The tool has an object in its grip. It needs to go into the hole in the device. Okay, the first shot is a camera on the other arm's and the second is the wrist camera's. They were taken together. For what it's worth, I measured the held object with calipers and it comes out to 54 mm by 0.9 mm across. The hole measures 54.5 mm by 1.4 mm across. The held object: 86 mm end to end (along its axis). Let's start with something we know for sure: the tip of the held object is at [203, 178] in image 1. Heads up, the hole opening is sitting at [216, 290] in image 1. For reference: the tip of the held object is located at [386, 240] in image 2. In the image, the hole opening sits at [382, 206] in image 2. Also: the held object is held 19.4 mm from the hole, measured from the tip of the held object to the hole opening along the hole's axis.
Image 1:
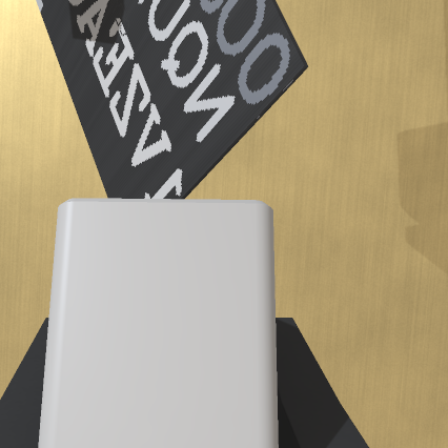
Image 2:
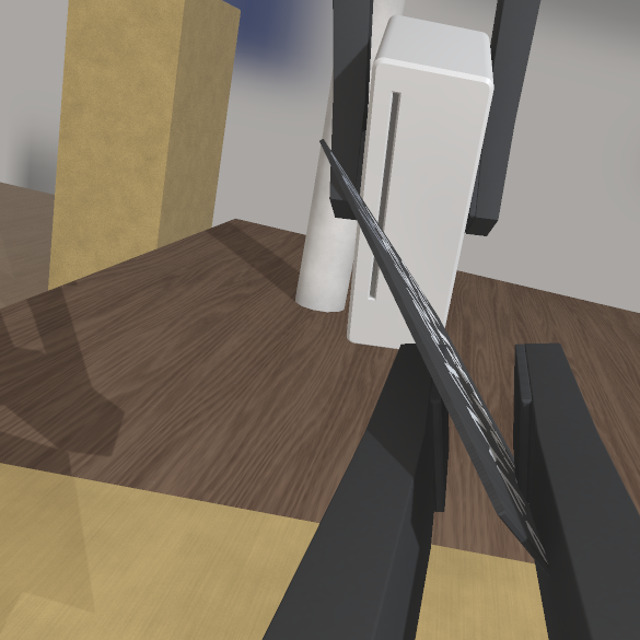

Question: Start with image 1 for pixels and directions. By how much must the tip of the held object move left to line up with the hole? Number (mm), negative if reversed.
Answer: -2
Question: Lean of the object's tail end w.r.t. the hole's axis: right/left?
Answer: left
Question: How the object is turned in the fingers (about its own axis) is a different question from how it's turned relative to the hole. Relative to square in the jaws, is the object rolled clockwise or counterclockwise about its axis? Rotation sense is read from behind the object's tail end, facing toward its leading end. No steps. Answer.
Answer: counterclockwise
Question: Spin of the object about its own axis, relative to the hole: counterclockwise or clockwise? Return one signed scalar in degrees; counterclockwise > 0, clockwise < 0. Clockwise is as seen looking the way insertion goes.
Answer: 34
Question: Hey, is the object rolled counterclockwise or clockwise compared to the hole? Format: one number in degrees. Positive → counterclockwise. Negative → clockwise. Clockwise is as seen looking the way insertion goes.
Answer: 34
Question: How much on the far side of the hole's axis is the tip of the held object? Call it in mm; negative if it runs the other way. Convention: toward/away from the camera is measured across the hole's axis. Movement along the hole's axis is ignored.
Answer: -3
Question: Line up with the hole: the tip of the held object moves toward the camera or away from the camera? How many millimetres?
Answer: away, 3 mm
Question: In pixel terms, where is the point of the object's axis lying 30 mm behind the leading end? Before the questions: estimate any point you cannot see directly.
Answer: [146, 41]
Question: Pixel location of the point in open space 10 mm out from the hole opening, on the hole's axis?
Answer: [216, 235]
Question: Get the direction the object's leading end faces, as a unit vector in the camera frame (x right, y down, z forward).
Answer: [0.34, 0.90, -0.28]
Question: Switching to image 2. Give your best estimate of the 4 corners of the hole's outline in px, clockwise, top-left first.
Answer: [392, 97], [398, 98], [374, 296], [369, 295]
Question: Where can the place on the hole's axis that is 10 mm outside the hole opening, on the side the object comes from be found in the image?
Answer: [378, 227]
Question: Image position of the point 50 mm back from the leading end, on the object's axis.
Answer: [470, 402]
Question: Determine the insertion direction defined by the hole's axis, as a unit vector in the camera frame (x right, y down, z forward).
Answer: [-0.02, -0.61, 0.79]
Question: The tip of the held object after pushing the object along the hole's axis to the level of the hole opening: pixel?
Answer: [394, 198]
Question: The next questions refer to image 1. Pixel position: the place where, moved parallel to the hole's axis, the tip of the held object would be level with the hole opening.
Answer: [201, 285]
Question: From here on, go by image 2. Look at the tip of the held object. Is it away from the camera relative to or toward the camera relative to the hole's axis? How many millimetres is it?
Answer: toward, 3 mm
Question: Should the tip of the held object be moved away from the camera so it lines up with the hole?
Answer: yes
